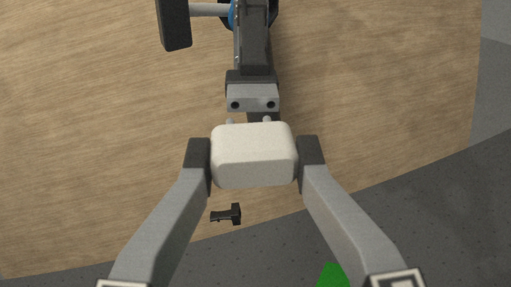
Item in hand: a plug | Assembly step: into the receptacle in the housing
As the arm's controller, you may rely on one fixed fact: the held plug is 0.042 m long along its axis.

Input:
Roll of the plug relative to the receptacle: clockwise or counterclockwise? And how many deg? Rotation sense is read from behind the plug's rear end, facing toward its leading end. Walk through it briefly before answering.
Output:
Across its leading end, its midline runs from (226,121) to (270,118)
Matched to the receptacle, that would run from (226,120) to (270,118)
So it's rolled about 1° counterclockwise
Answer: counterclockwise, 1°
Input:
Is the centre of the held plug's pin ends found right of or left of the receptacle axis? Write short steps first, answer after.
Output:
Leading end at (248,119), receptacle at (253,105)
Gap along the axis ≈ 7.0 mm
Pushed straight in, it lands at (248,112)
Its miss has a component of 5.4 px left
Scale that way ≈ 1.88 px/mm
Offset = 5.4 / 1.88 = 2.9 mm
Answer: left
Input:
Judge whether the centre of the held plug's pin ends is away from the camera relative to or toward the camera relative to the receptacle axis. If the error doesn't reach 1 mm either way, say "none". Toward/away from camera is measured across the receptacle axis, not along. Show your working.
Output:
Leading end at (248,119), receptacle at (253,105)
Gap along the axis ≈ 7.0 mm
Pushed straight in, it lands at (248,112)
Its miss has a component of 7.3 px away from the camera
Scale that way ≈ 1.61 px/mm
Offset = 7.3 / 1.61 = 4.5 mm
Answer: away
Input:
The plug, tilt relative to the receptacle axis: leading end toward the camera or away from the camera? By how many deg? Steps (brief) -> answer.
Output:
If it were straight, the plug would be seen about 33° from end-on
It's seen about 34° from end-on
Its rear end leans 34 - 33 = 1° away from the camera, so its leading end points toward the camera
Answer: toward, 1°
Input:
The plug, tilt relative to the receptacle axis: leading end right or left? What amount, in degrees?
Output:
left, 3°
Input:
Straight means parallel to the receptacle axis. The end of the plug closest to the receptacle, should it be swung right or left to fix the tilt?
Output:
It should be swung right.
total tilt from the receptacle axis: 3°
